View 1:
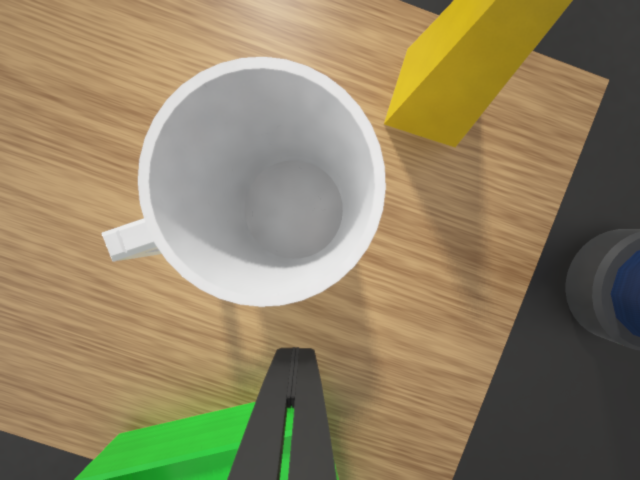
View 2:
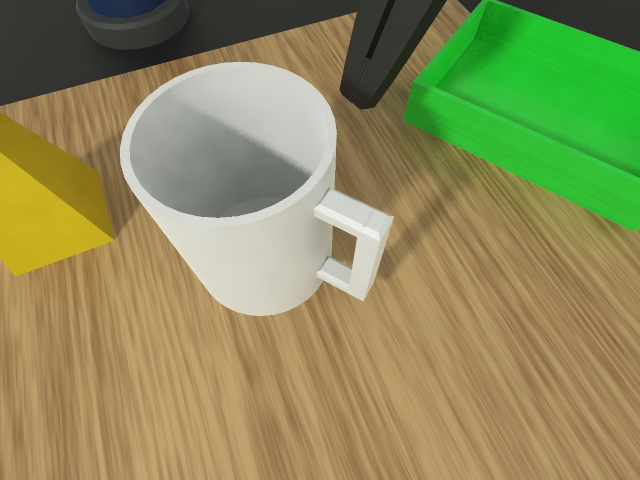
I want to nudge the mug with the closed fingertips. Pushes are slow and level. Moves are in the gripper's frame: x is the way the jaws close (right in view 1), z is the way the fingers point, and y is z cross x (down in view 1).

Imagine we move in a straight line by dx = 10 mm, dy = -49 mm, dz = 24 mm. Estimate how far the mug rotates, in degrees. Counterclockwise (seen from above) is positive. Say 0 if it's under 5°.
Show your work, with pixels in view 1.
The push goes from (296, 352) to (318, 245).
In view 1, it goes mostly up.
The center of mass is at (276, 207). Projected to the push's height, it's at (269, 203).
The push's line passes right of the center of mass.
Pushing up, right of the center of mass, turns it counterclockwise.
Answer: 14

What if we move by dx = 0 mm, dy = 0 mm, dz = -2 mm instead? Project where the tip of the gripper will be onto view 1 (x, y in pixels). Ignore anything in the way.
(295, 356)

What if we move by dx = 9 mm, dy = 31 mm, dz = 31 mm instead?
(314, 340)

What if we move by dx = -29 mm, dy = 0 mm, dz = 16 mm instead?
(247, 325)

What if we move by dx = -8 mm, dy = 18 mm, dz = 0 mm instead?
(282, 373)

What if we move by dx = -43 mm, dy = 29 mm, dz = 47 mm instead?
(246, 318)
